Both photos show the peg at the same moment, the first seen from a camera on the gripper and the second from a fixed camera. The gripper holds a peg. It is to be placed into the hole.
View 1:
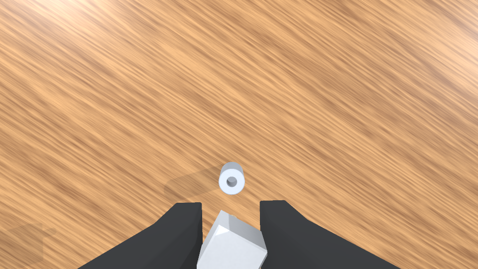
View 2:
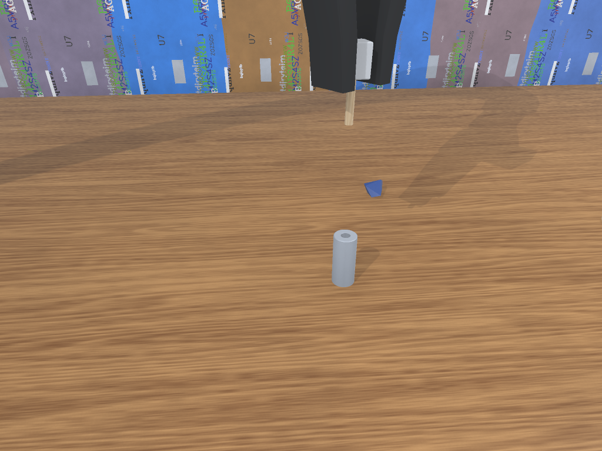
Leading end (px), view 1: [231, 220]
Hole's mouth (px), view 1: [231, 181]
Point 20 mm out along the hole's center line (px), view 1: [231, 188]
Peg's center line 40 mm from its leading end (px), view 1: [230, 262]
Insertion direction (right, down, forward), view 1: [-0.02, -0.04, 1.00]
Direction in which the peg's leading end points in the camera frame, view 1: [-0.01, -0.02, 1.00]
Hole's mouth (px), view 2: [345, 235]
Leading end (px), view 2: [348, 124]
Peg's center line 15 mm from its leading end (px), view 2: [350, 95]
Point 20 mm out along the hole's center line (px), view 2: [347, 206]
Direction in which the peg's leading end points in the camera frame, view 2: [-0.01, 0.86, 0.52]
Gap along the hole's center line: 69.0 mm
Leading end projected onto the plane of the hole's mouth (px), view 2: [342, 233]
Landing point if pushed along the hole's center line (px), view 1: [232, 186]

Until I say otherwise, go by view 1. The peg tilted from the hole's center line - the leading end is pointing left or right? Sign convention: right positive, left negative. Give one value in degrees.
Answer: 0

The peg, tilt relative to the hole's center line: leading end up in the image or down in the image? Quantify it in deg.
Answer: Down, 1°

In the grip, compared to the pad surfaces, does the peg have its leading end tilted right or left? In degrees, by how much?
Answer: Right, 1°

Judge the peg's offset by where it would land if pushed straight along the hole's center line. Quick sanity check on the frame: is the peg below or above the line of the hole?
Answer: Below

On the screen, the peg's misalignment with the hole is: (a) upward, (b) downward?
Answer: (b) downward

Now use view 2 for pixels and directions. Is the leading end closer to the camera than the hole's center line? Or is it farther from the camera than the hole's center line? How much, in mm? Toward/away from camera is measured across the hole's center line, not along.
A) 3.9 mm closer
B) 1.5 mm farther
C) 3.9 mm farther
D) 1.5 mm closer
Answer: B

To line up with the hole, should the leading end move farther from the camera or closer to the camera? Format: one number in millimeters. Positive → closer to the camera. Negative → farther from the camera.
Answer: 1.5
